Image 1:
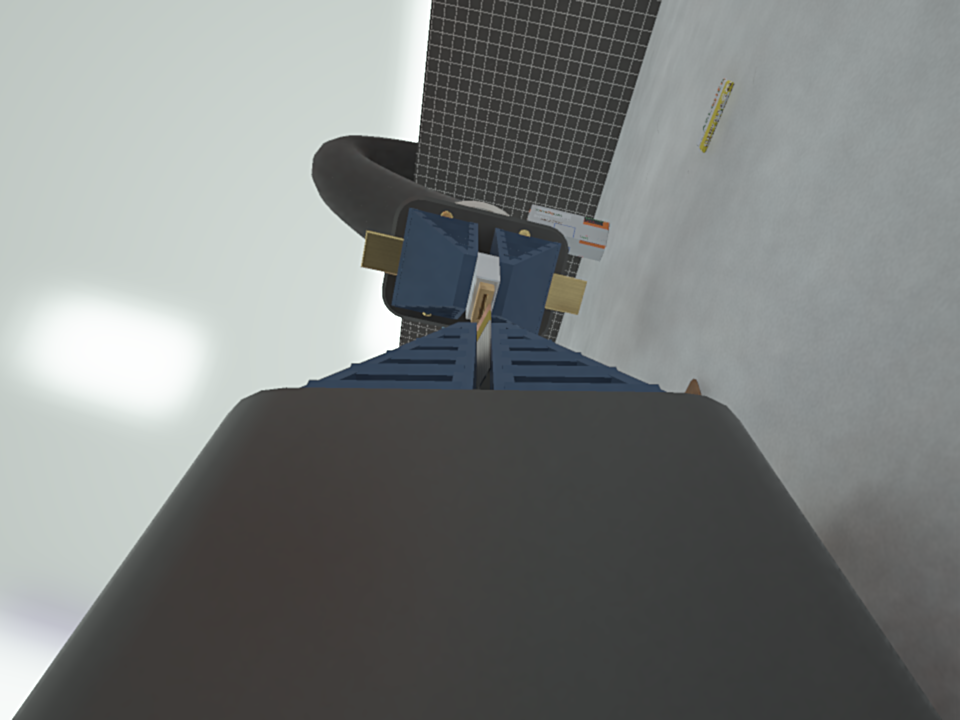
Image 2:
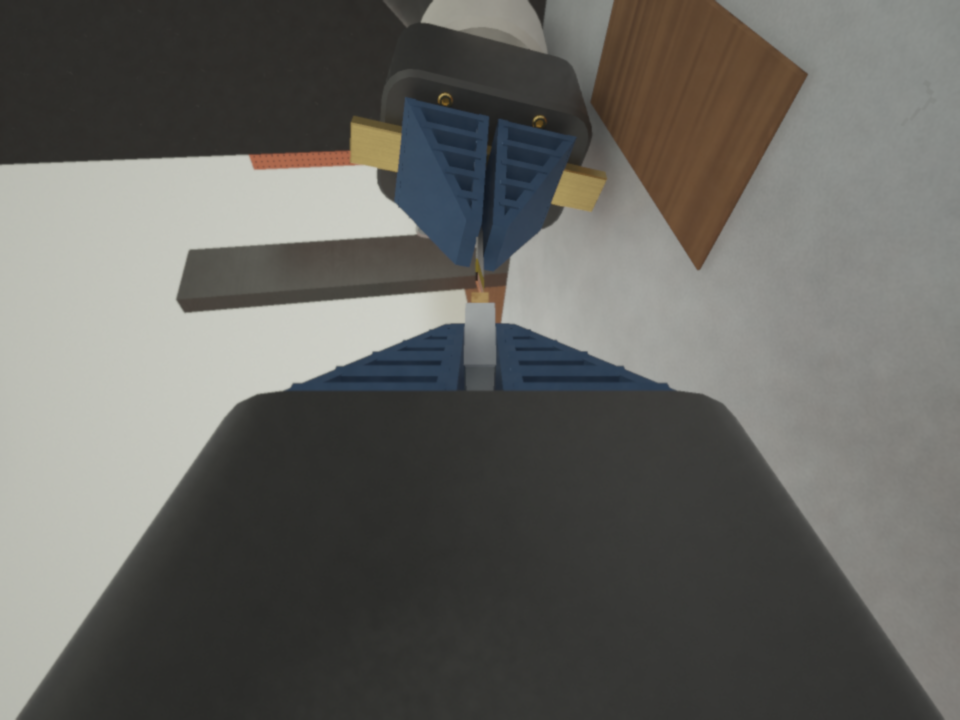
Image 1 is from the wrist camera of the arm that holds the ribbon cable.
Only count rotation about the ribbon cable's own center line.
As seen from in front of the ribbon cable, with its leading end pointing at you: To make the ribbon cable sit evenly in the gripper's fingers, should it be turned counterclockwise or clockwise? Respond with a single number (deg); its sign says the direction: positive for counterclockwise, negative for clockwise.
-25.5
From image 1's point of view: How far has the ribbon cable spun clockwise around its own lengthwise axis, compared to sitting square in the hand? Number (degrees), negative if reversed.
+25.5
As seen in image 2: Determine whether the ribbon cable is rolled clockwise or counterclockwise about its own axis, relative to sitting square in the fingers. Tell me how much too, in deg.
Counterclockwise, 25.5 degrees
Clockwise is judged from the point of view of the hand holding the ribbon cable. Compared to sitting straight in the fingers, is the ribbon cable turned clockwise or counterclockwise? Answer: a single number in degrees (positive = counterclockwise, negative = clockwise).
-25.5
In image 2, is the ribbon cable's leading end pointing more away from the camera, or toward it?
Toward
